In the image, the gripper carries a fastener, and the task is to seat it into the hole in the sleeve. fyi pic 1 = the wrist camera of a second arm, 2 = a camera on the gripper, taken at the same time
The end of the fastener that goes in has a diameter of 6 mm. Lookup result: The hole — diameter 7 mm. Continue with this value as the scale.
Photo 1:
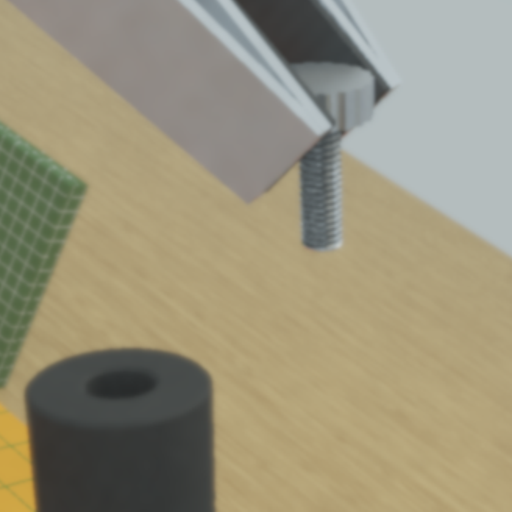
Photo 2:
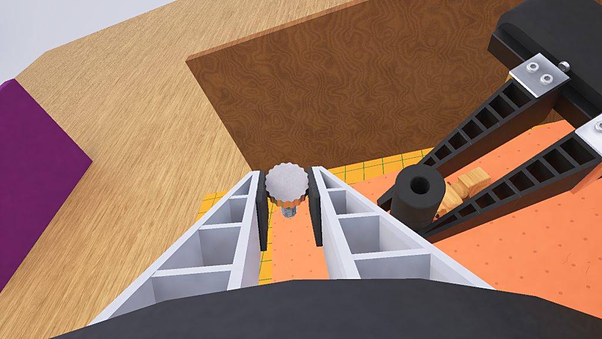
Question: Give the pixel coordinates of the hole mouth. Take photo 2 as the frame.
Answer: (420, 185)
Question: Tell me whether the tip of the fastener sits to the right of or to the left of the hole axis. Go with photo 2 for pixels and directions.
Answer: Left
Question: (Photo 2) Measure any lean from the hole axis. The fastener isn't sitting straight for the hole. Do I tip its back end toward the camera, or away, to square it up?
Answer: Toward
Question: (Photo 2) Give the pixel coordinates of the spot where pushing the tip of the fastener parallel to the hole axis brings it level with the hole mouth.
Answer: (289, 211)
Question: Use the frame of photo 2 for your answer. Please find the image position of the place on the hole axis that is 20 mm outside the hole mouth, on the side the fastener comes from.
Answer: (428, 159)
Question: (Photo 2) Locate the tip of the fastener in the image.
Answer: (289, 211)
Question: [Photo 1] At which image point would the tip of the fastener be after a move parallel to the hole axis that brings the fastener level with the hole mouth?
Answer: (321, 247)
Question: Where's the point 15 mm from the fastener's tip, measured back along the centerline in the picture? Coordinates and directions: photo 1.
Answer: (319, 141)
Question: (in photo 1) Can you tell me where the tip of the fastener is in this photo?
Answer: (321, 243)
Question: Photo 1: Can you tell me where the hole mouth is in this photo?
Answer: (120, 382)
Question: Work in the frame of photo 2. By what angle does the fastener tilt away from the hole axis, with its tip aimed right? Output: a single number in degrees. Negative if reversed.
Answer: -7
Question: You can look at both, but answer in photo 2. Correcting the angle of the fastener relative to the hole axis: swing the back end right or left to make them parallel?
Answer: Left
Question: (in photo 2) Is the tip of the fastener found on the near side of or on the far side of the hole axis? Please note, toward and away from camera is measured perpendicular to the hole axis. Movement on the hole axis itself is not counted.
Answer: Near side
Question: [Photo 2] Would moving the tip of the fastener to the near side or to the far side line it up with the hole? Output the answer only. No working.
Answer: Far side
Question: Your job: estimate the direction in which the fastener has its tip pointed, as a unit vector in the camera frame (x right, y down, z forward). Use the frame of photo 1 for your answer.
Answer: [-0.01, 0.86, 0.51]
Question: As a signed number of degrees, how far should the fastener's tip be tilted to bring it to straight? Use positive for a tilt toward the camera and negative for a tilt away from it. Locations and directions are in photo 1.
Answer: +7°
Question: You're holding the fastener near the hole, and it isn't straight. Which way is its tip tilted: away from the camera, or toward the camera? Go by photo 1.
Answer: away
